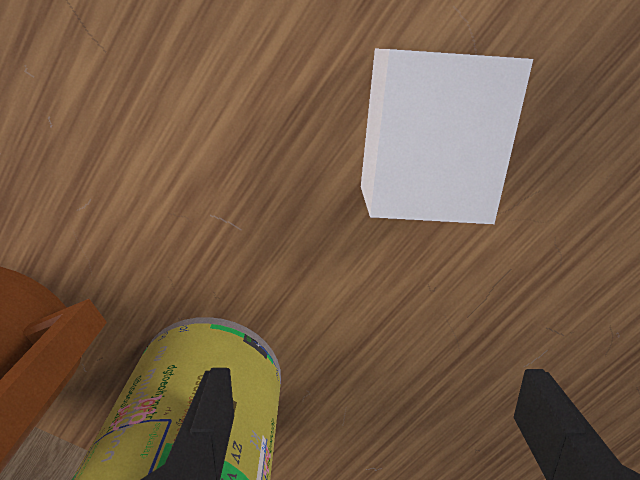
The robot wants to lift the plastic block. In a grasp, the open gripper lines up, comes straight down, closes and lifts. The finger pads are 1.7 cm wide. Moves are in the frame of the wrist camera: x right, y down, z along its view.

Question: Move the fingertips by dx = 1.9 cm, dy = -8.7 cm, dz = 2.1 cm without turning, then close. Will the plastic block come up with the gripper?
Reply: Yes

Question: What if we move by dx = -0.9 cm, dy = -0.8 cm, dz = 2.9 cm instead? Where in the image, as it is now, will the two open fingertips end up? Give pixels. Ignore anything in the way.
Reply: (223, 344) and (459, 345)

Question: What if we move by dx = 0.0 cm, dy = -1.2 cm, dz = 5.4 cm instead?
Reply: (257, 322) and (462, 323)

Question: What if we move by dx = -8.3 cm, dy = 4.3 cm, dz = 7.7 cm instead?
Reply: (91, 427) and (276, 427)
